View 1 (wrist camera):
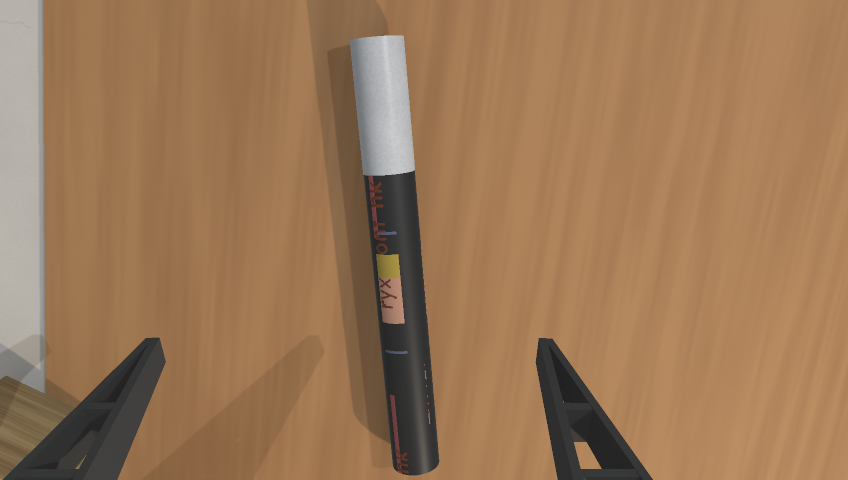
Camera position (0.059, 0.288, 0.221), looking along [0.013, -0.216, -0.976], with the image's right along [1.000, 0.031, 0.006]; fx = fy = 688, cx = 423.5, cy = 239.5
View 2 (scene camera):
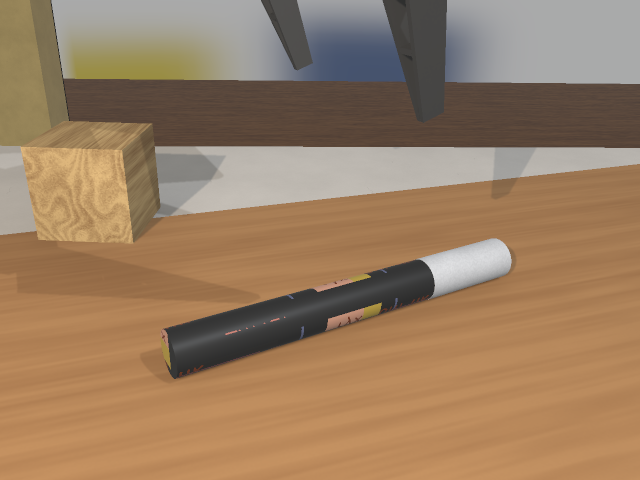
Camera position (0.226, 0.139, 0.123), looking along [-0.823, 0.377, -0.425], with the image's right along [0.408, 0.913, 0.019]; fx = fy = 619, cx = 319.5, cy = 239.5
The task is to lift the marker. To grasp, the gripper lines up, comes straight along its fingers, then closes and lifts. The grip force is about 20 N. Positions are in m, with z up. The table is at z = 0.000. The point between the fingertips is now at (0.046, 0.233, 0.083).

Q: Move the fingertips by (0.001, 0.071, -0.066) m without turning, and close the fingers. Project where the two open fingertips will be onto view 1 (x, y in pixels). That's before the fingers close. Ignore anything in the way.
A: (236, 28) and (517, 29)

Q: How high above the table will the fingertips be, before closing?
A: 0.017 m

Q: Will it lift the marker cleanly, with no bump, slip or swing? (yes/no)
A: no

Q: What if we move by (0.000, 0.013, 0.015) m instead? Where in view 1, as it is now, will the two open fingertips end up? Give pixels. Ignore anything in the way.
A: (129, 313) and (555, 314)

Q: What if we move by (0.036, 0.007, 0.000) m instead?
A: (330, 322) and (708, 323)
